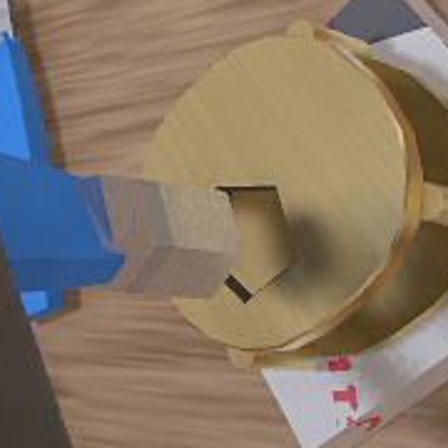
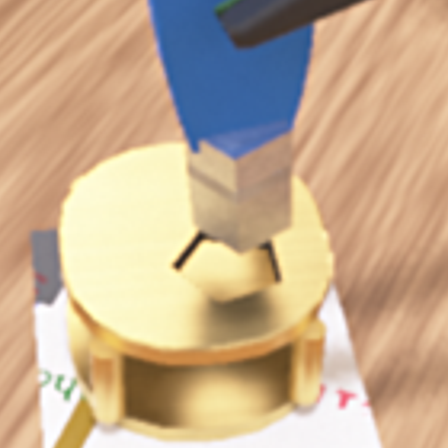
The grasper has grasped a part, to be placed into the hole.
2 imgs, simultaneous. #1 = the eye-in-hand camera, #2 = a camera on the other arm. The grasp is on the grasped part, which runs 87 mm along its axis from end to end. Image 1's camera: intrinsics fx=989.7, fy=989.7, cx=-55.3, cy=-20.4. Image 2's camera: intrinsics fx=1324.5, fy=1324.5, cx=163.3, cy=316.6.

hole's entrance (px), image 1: (245, 237)
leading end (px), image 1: (209, 241)
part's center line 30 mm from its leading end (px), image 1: (29, 221)
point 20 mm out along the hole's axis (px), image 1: (153, 223)
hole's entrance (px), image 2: (229, 261)
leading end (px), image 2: (242, 216)
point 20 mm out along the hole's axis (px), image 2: (233, 163)
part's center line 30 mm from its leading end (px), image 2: (236, 76)
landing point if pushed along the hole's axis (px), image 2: (240, 260)
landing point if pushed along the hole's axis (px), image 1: (250, 248)
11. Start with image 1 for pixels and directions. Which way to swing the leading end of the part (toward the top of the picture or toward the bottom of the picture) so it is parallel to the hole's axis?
down
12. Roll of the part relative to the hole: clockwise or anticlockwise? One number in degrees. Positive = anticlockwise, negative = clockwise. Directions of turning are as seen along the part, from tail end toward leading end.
6
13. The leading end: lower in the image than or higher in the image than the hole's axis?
lower
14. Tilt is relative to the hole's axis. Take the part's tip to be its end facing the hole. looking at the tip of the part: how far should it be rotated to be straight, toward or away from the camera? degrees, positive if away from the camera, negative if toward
+10°
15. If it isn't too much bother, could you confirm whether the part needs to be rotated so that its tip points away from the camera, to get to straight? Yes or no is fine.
Yes
